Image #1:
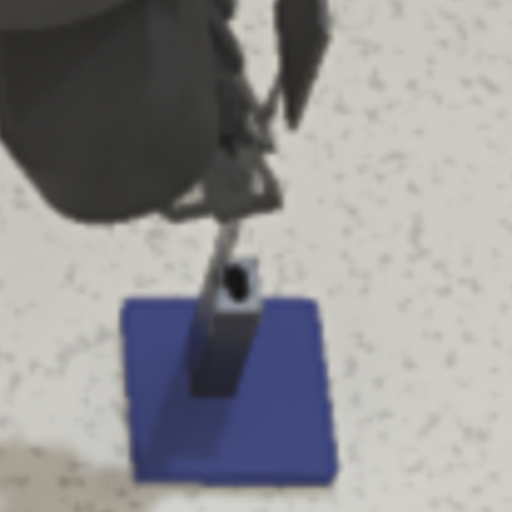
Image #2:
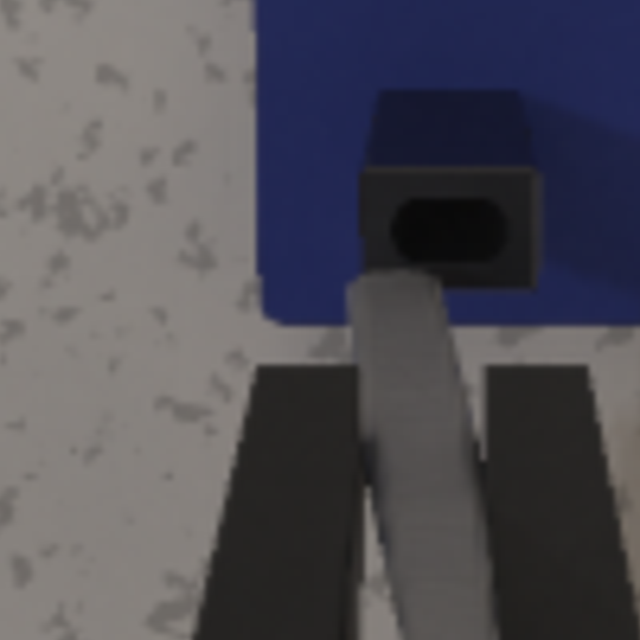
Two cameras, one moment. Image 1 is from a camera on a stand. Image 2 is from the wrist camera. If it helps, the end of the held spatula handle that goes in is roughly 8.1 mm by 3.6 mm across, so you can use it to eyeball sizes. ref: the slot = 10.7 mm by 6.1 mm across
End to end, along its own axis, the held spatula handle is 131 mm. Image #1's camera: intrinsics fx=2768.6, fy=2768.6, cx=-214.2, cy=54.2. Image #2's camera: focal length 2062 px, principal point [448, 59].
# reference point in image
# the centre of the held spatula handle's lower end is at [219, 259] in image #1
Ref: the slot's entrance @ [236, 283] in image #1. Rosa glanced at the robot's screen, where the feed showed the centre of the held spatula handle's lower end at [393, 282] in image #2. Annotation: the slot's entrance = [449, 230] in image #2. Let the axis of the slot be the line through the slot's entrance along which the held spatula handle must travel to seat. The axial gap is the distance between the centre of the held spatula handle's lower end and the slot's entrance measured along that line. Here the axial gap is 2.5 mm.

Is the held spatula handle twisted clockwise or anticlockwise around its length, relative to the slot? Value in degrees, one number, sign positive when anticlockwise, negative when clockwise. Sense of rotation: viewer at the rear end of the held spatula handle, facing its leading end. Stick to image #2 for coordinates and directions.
+0.5
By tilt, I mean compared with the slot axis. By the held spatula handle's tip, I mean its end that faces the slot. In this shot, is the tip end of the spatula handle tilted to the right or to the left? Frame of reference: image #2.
It's tilted to the left.
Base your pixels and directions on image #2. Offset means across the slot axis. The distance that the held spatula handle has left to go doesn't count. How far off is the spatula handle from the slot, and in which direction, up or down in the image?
4.1 mm down
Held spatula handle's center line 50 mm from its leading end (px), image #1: [252, 161]
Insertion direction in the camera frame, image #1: [-0.02, 0.56, 0.83]
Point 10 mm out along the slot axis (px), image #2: [449, 256]
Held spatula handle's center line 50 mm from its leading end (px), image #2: [423, 471]
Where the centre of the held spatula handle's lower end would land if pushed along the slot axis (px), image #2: [393, 275]
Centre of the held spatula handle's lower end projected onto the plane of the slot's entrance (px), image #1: [217, 264]
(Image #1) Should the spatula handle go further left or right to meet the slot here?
right
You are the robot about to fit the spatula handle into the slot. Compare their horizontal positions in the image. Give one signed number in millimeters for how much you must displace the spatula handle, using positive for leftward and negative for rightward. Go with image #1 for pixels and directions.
-5.6 mm
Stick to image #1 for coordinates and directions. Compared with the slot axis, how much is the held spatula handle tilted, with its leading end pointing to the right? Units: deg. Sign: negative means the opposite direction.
-1.2
